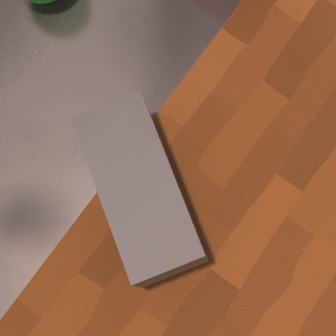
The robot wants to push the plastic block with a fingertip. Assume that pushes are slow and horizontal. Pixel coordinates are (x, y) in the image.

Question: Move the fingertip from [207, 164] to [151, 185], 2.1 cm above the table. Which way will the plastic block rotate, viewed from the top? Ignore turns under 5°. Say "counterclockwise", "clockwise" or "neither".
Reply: neither

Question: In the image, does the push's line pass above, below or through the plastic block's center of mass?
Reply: Through it

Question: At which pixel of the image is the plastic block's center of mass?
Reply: [141, 191]

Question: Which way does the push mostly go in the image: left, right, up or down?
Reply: left
